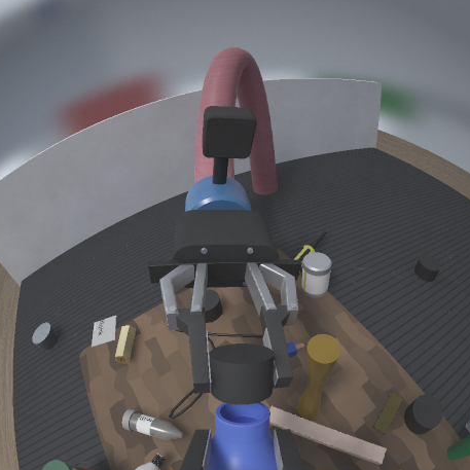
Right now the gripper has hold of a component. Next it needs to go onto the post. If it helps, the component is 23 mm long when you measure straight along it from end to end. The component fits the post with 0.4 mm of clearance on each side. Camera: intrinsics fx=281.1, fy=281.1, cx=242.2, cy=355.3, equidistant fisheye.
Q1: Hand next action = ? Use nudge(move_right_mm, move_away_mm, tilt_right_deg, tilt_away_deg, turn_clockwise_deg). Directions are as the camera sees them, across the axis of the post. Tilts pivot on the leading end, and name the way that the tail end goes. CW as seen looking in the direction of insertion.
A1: nudge(0.5, -6.3, 0, 0, 0)
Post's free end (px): (242, 411)
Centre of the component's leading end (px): (241, 390)
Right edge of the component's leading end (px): (272, 390)
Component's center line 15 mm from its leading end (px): (241, 366)
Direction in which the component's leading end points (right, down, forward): [0.01, 0.95, 0.32]
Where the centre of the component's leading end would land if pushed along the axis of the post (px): (241, 405)
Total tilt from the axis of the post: 0.4°
